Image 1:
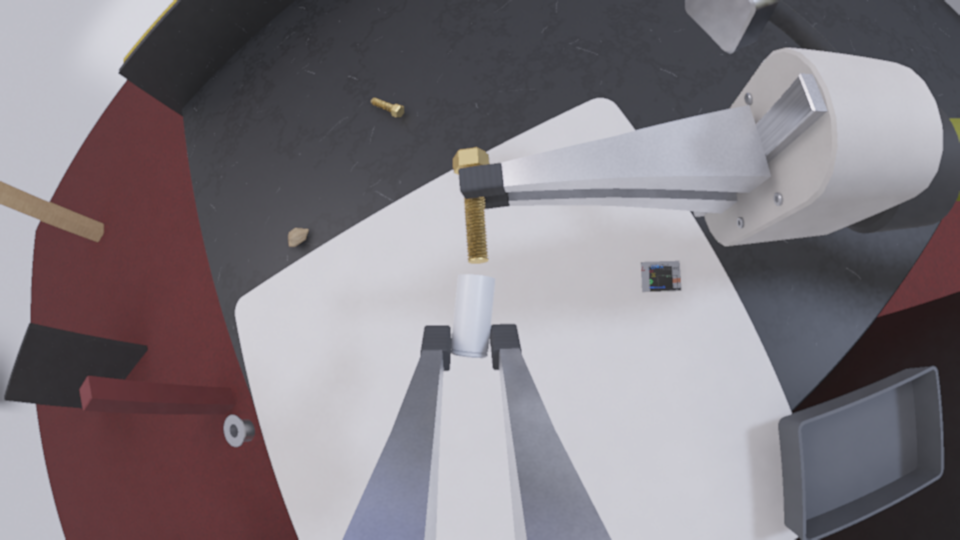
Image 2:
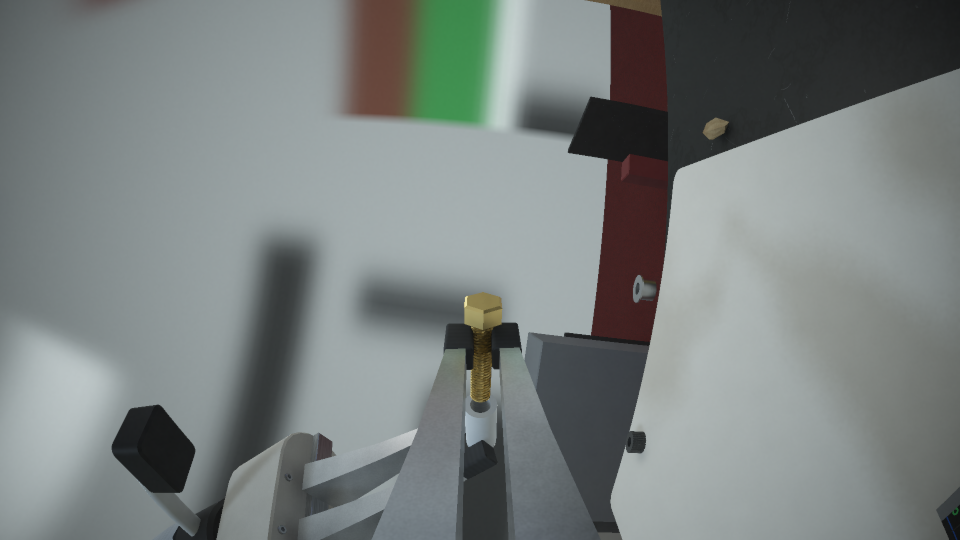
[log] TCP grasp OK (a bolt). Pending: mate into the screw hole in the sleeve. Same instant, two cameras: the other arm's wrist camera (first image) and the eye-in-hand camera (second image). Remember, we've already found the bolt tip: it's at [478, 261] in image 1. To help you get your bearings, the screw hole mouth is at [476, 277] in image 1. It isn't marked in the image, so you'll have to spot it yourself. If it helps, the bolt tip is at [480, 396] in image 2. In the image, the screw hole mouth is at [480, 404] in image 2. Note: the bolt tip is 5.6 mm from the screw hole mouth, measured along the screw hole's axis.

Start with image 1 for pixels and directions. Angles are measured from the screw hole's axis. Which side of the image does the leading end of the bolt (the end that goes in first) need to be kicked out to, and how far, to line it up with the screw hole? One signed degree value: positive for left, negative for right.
9.5°

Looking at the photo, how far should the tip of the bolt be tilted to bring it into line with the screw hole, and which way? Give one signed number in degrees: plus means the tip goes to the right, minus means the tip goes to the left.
-9.5°
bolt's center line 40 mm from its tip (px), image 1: [471, 161]
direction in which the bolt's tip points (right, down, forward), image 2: [-0.02, 0.90, 0.43]
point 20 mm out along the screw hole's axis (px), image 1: [482, 223]

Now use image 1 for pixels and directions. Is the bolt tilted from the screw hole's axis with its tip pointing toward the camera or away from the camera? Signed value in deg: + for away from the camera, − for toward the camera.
-4.0

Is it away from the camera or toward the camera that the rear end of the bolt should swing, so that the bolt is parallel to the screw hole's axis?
toward
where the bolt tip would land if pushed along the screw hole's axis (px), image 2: [480, 404]
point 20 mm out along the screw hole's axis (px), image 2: [479, 372]
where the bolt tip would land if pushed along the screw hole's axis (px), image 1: [476, 277]
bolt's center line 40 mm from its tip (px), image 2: [483, 308]

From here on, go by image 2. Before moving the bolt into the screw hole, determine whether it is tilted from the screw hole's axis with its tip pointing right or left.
left

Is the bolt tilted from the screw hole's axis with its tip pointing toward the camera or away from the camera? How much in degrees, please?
toward, 10.0 deg

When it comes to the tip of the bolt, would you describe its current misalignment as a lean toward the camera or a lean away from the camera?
Toward
